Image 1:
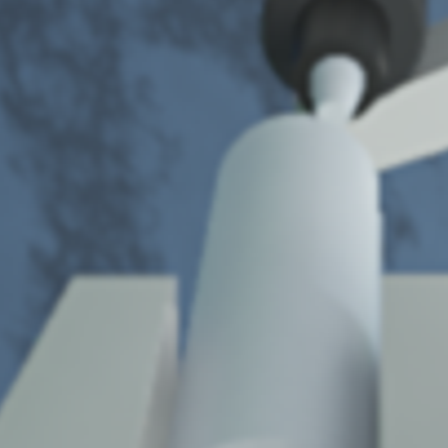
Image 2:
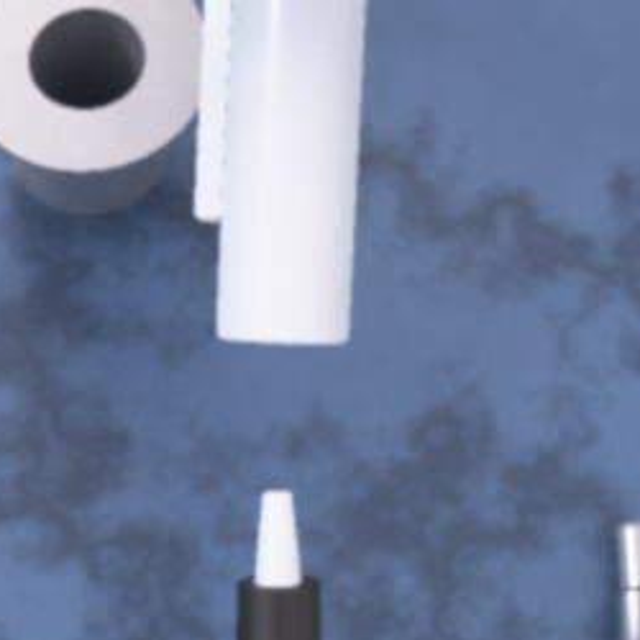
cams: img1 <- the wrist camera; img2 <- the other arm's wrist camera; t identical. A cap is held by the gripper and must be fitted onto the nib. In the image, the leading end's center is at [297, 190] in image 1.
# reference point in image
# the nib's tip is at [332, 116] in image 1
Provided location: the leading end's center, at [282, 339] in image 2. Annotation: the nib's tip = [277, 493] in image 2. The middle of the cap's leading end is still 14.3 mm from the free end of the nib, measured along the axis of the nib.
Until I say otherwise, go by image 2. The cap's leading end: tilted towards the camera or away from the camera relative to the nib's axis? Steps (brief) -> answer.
If it were straight, the cap would be seen about 89° from end-on
It's seen about 86° from end-on
Its tail end leans 89 - 86 = 3° towards the camera, so its leading end points away from the camera
=> Away
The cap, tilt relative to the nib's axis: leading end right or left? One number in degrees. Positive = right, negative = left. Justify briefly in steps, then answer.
Leading end at [282, 339]
30 mm back along its center line: [297, 22]
If it were straight, that would be at [282, 25]
The difference has a component of 14.3 px right
At about 10.88 px/mm, that's 14.3 / 10.88 = 1.3 mm
Its tail end leans asin(1.3 / 30) = 2° that way, so its leading end points left
=> -2
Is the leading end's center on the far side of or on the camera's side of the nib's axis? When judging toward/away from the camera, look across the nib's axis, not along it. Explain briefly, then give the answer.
Image 2: leading end at [282, 339], nib at [277, 493]
Image 1: leading end at [297, 190], nib at [332, 116]
Let g be the gap along the axis, d the offset away from image 2's camera, and s the offset to the right in image 2
s ≈ 0.6 mm
In image 2 it looks 14.4 mm out along the axis: 0.99 g + 0.13 d = 14.4
In image 1 it looks -2.0 mm across the axis (right is positive): -0.84 d - 0.54 s = -2.0
Solving: g = 14.3 mm, d = 2.0 mm
=> Far side
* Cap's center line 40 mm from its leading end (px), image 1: [276, 420]
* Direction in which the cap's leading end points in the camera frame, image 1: [0.00, -0.39, 0.92]
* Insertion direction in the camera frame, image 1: [0.02, -0.44, 0.90]
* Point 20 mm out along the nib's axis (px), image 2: [276, 278]
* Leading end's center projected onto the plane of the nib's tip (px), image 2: [283, 490]
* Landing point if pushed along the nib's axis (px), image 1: [307, 120]
